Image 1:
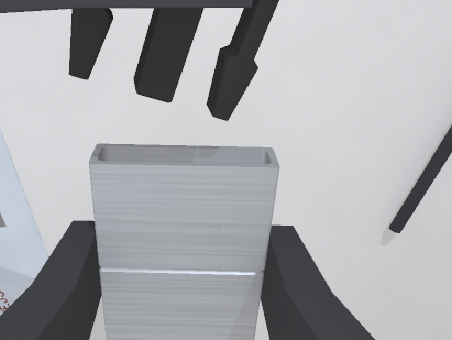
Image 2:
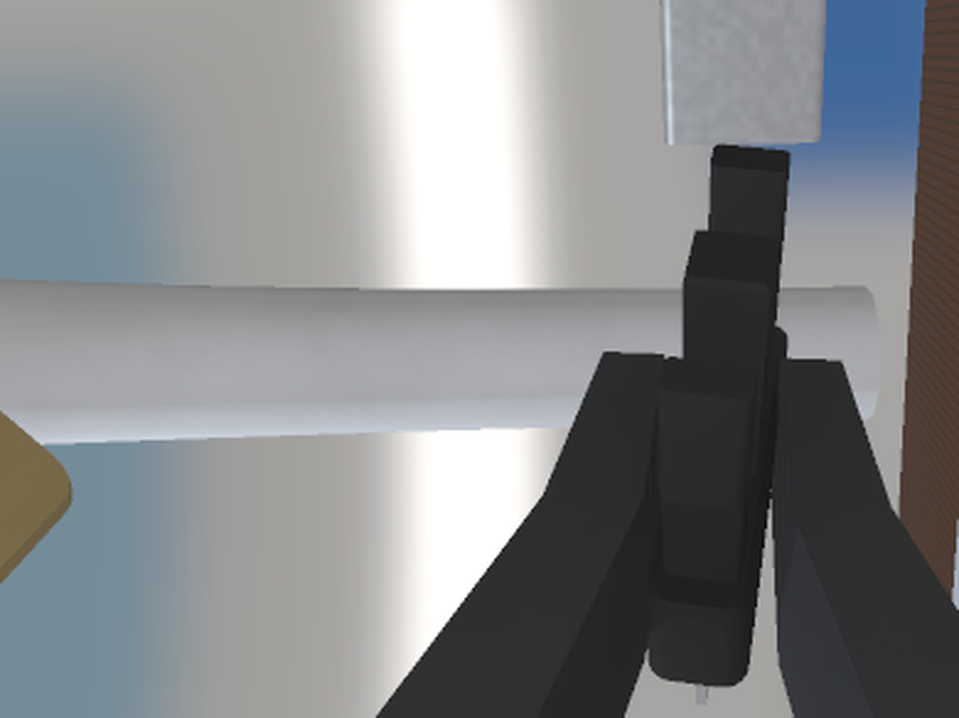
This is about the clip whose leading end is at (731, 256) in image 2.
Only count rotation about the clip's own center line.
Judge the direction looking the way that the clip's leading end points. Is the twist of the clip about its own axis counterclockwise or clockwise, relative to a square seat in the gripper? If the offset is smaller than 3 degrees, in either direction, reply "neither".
Counterclockwise
